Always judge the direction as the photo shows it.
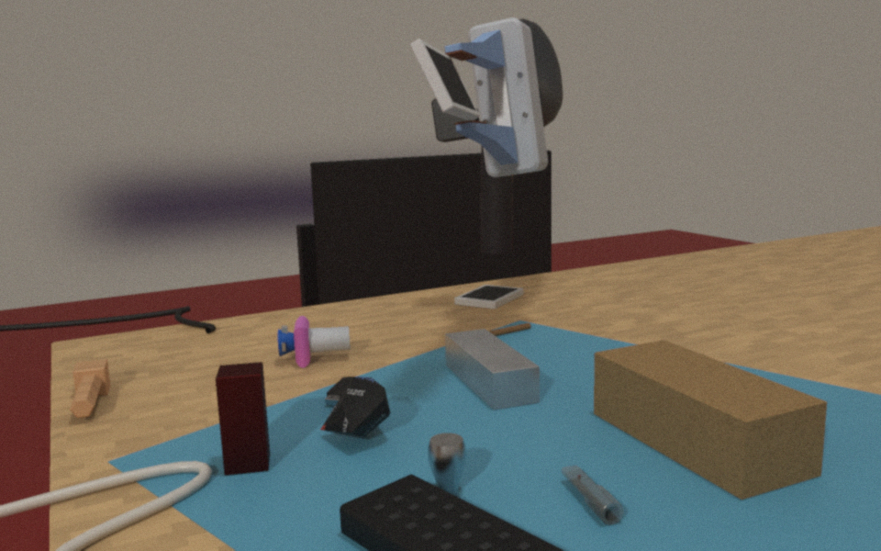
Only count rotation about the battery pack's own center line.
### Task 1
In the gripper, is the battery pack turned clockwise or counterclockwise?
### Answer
counterclockwise
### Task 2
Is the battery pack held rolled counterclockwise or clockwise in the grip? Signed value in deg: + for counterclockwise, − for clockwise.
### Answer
19
